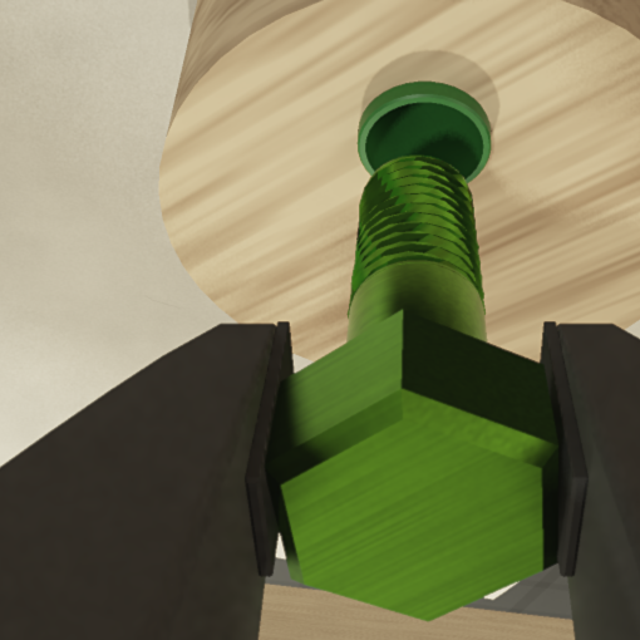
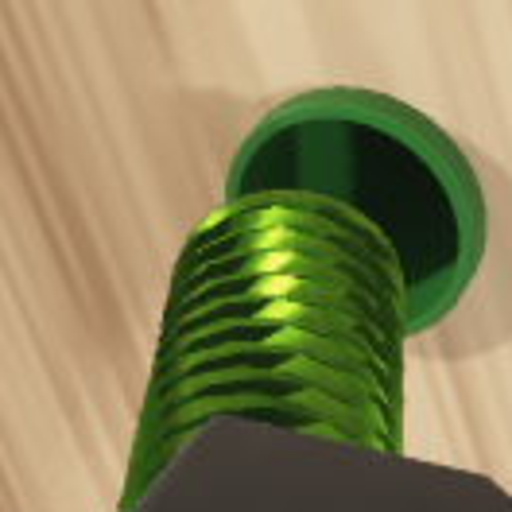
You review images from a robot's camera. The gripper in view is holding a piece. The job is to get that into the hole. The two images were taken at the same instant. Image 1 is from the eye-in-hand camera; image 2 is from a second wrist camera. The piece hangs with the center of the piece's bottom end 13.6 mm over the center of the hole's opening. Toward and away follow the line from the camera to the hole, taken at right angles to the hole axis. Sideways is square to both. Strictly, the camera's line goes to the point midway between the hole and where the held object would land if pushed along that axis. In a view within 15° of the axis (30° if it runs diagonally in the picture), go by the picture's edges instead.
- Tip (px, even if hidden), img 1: (416, 205)
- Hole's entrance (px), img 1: (424, 149)
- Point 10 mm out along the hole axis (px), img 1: (424, 188)
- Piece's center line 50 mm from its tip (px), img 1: (416, 382)
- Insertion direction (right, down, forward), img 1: [0.00, -0.81, 0.58]
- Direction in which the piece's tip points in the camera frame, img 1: [0.00, -0.59, 0.80]
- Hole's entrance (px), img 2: (346, 227)
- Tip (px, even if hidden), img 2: (290, 284)
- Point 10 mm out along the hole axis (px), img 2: (306, 279)
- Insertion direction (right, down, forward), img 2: [0.30, -0.48, 0.83]
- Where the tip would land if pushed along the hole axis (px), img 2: (346, 214)
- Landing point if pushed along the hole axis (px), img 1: (417, 151)
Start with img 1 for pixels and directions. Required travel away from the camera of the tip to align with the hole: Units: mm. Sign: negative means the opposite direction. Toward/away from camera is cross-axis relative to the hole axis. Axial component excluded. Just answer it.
-0.4
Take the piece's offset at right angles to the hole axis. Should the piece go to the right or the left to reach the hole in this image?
The right
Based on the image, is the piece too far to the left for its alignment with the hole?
Yes
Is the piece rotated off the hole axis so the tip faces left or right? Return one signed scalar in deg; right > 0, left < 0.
0
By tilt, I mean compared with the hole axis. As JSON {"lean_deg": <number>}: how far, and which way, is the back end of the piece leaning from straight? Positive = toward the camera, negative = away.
{"lean_deg": 18}
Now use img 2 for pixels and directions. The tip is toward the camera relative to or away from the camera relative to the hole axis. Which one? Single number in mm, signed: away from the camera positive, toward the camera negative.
-1.1
